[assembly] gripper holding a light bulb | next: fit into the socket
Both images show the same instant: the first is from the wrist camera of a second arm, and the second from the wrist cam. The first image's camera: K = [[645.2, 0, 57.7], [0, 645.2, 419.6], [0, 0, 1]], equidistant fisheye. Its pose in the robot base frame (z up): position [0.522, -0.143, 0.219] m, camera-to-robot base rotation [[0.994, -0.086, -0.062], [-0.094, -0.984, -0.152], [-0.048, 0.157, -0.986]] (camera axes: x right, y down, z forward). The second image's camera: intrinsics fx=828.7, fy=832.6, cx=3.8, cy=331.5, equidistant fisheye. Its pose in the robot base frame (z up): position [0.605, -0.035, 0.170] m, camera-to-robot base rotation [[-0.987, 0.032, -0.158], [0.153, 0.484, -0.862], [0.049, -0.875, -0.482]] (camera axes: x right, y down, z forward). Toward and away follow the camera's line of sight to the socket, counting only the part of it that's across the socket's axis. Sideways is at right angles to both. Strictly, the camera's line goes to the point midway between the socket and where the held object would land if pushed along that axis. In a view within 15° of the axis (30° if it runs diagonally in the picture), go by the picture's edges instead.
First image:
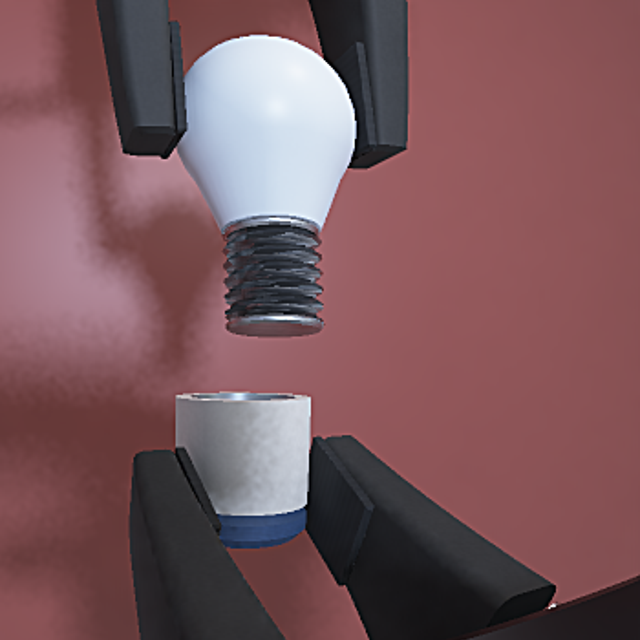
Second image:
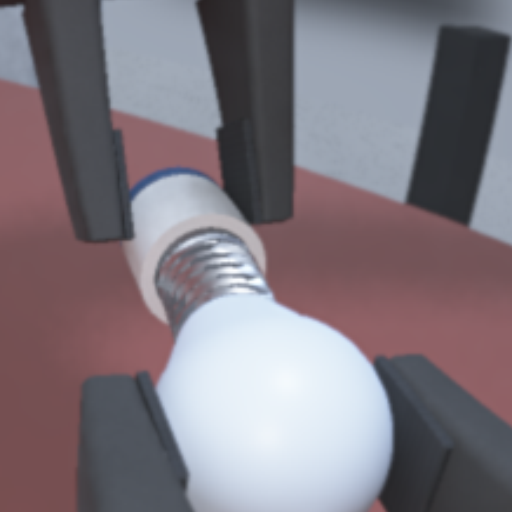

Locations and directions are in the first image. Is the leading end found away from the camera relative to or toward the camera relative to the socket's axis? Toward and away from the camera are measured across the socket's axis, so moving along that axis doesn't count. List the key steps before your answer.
The first image: leading end at (274, 330), socket at (243, 396)
The second image: leading end at (206, 274), socket at (204, 273)
Let g be the gap along the axis, d the offset away from the first image's camera, and s the offset to the right in the first image
s ≈ 5.4 mm
In the first image it looks 10.8 mm out along the axis: 1.0 g + 0.06 d = 10.8
In the second image it looks 0.3 mm across the axis (right is positive): -0.78 d - 0.63 s = 0.3
Solving: g = 11.1 mm, d = -4.7 mm
Answer: toward

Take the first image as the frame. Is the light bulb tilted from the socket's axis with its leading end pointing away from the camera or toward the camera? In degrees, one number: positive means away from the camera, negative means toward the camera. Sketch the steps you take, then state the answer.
If it were straight, the light bulb would be seen about 92° from end-on
It's seen about 99° from end-on
Its back end leans 99 - 92 = 7° away from the camera, so its leading end points toward the camera
Answer: -7

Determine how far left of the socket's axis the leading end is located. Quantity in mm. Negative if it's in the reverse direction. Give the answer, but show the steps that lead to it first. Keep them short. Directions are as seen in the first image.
Leading end at (274, 330), socket at (243, 396)
Gap along the axis ≈ 11.1 mm
Pushed straight in, it lands at (274, 398)
Its miss has a component of 31.5 px right
Scale that way ≈ 5.88 px/mm
Offset = 31.5 / 5.88 = 5.4 mm
Answer: -5.4
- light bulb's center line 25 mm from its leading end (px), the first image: (268, 186)
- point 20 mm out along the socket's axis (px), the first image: (241, 279)
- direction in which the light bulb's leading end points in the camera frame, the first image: [-0.02, 1.00, -0.01]
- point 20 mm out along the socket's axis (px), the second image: (238, 334)
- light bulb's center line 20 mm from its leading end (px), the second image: (237, 354)
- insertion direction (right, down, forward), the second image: [-0.07, -0.53, 0.84]
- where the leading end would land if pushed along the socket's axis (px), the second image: (188, 243)

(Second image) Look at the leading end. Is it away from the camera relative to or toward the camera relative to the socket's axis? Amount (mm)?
7.1 mm toward

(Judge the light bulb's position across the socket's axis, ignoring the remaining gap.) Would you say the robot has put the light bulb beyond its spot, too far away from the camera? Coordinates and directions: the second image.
No
